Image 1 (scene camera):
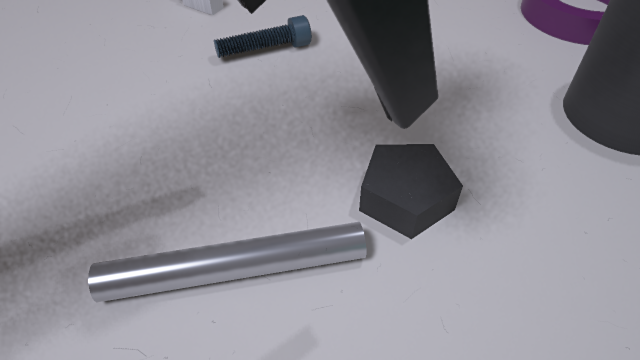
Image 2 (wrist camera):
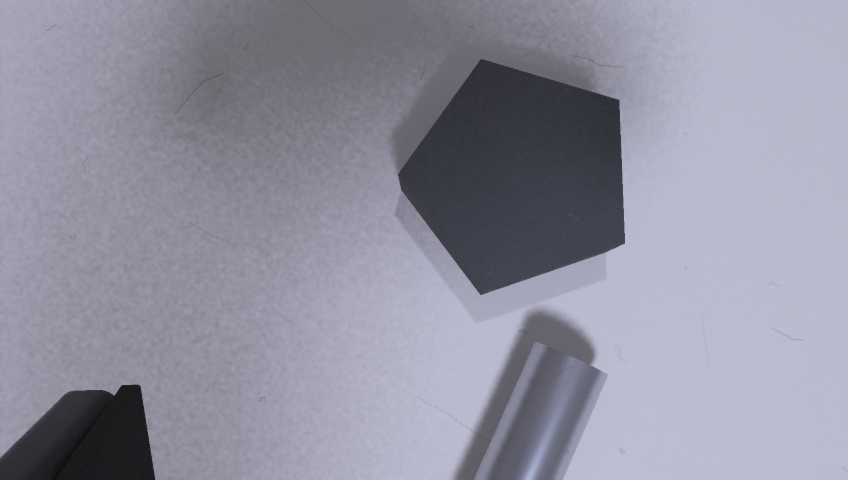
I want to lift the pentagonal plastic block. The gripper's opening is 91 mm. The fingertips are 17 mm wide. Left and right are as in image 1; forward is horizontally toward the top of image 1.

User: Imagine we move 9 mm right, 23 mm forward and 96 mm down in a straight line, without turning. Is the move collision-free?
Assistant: Yes.
